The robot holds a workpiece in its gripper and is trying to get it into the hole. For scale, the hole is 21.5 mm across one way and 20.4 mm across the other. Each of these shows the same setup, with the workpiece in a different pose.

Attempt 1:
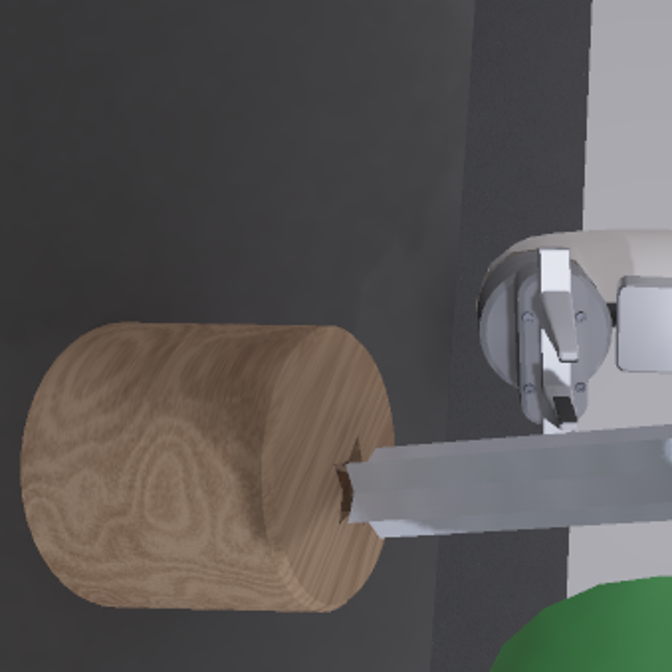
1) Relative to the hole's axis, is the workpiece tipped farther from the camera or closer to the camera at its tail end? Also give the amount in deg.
9.3 deg closer

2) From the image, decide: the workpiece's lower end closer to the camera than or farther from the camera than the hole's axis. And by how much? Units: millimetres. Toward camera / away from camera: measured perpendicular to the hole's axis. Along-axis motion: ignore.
1.5 mm closer

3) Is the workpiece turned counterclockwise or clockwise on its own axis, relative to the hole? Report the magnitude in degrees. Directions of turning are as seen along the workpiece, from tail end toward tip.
14.9 deg clockwise

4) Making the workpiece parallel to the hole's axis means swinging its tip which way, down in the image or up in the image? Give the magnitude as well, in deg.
4.8 deg up

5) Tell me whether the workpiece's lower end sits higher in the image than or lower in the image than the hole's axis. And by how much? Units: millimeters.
2.0 mm lower
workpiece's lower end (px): [369, 493]
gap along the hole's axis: 4.1 mm

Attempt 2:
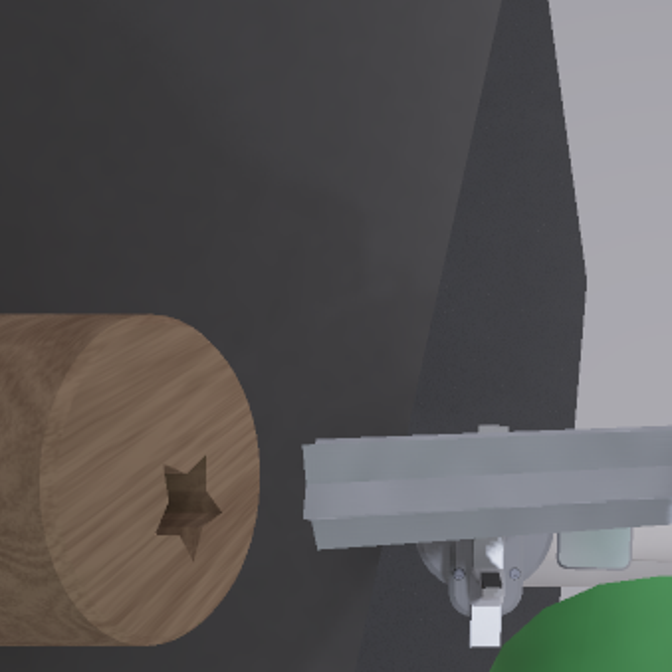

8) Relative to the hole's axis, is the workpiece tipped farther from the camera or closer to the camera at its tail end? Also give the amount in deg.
14.3 deg farther

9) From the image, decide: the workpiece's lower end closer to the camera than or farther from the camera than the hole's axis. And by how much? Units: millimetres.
12.8 mm closer

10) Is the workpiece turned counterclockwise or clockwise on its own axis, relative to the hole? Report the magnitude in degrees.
1.5 deg clockwise

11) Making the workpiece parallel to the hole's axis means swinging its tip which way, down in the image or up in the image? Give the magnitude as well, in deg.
3.5 deg up

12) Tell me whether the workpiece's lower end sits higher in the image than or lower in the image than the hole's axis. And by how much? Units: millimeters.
2.8 mm higher
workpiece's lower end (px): [313, 490]
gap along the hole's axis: 29.9 mm

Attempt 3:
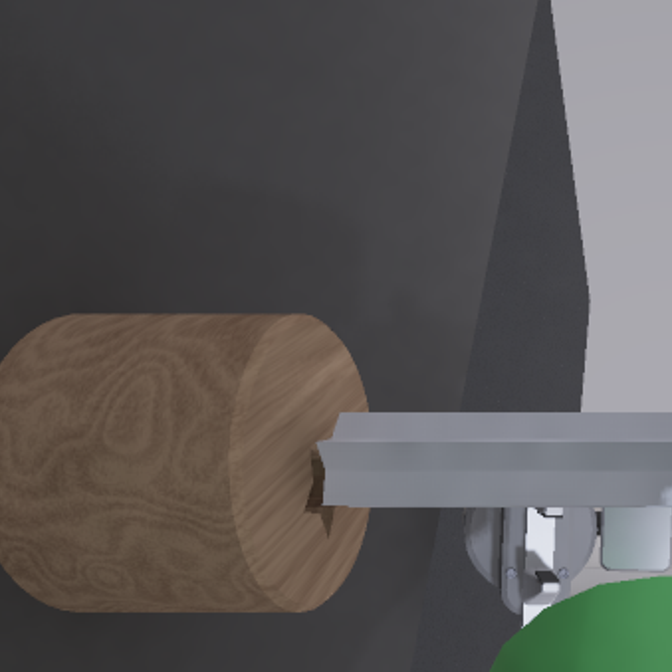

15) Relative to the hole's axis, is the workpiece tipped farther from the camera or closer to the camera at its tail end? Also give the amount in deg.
0.0 deg

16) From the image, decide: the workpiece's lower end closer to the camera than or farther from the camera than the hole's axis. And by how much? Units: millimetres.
7.9 mm closer

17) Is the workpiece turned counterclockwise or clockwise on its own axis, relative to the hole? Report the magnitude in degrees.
24.7 deg counterclockwise

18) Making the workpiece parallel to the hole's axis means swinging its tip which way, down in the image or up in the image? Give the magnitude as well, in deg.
0.0 deg

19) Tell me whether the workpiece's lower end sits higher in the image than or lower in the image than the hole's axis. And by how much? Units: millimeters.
4.9 mm higher
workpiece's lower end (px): [338, 464]
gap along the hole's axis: 5.8 mm

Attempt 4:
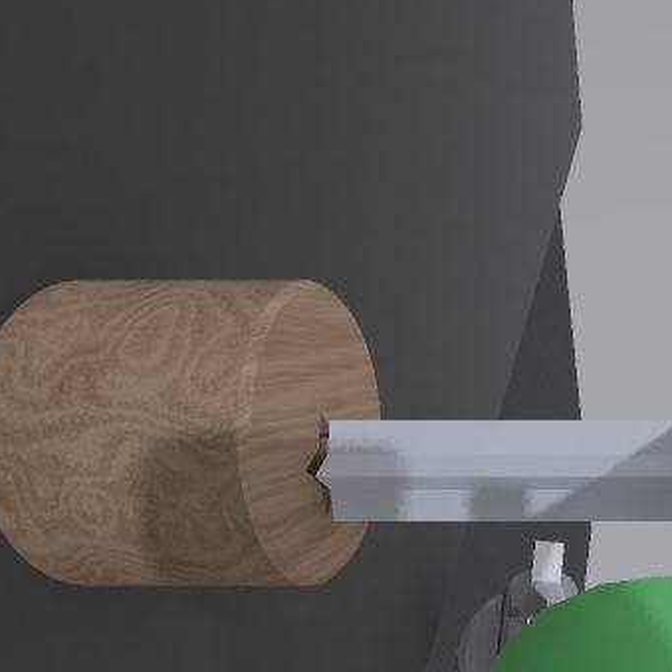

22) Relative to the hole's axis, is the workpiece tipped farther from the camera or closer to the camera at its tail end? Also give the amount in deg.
0.0 deg

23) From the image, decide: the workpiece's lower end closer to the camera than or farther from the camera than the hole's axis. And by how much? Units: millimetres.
2.1 mm closer

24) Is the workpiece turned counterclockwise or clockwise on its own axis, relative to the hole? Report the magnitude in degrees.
0.8 deg clockwise

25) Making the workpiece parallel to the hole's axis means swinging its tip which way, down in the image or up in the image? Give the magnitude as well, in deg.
0.0 deg

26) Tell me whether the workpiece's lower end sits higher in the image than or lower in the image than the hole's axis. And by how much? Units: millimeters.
1.3 mm lower
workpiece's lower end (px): [339, 469]
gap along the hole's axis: 2.6 mm

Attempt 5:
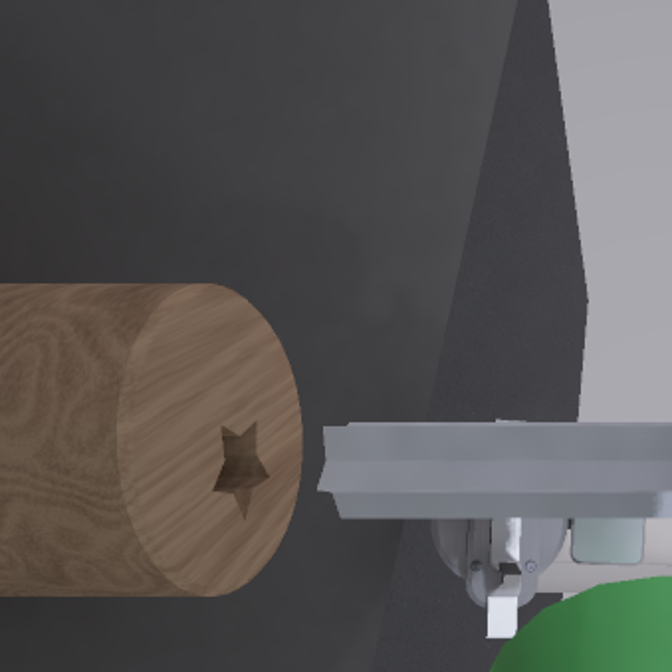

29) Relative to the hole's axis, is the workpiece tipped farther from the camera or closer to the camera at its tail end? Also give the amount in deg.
0.0 deg

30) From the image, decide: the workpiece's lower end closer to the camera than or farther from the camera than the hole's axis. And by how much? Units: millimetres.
0.0 mm

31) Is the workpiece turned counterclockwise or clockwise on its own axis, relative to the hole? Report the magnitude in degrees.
0.0 deg

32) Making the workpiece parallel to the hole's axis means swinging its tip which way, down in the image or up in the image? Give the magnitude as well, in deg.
0.0 deg

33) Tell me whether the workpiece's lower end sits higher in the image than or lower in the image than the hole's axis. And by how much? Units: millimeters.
0.0 mm
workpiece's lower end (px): [338, 466]
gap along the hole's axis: 19.7 mm

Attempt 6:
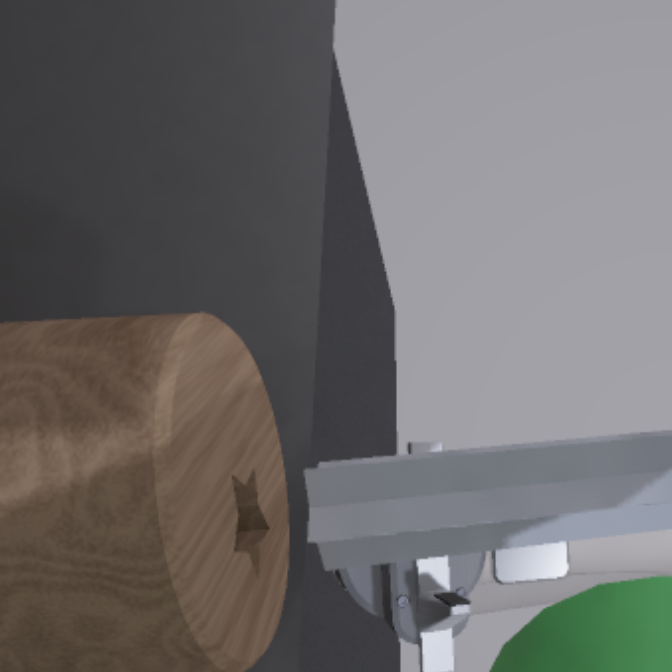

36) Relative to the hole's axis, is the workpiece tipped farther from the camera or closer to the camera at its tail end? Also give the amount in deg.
0.1 deg farther

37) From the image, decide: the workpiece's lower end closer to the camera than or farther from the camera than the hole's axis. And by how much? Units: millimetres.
0.0 mm

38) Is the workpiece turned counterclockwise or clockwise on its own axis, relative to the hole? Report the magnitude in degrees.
0.0 deg

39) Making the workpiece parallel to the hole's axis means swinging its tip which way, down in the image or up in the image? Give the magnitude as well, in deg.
0.1 deg up

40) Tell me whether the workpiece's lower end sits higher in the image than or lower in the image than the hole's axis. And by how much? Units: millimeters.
0.0 mm
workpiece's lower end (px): [317, 513]
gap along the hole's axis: 11.2 mm

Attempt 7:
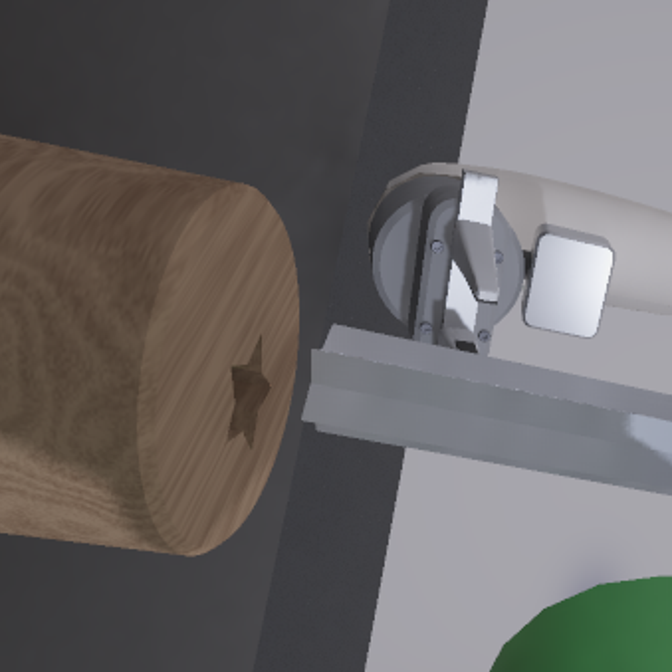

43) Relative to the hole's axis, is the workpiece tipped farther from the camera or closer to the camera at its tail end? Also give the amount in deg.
1.2 deg farther

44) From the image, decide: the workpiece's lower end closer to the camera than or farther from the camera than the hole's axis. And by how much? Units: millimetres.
4.5 mm farther

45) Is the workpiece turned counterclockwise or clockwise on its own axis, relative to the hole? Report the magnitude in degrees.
3.0 deg clockwise

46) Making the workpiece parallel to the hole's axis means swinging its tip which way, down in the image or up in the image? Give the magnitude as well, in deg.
1.9 deg down

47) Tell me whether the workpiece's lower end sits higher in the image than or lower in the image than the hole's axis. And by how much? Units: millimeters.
5.0 mm higher
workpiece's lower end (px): [319, 379]
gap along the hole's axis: 9.9 mm

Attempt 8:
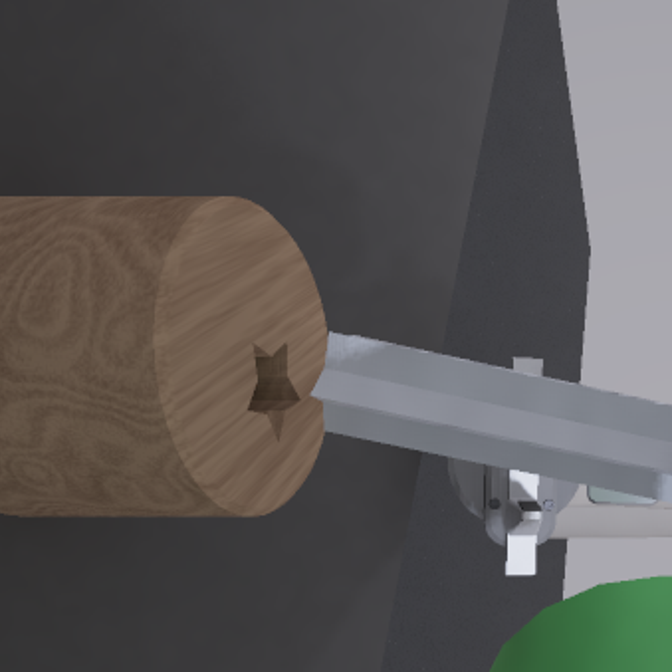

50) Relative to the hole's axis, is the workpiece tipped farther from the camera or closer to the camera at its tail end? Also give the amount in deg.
3.9 deg farther

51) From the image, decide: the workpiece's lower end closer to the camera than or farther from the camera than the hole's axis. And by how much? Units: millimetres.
4.9 mm closer

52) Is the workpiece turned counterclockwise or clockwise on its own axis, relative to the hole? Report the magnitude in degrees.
3.4 deg clockwise

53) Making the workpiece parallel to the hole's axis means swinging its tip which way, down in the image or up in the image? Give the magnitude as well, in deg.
12.3 deg down

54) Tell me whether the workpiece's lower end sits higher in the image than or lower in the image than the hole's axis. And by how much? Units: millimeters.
2.1 mm higher
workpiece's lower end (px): [333, 377]
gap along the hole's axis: 14.2 mm
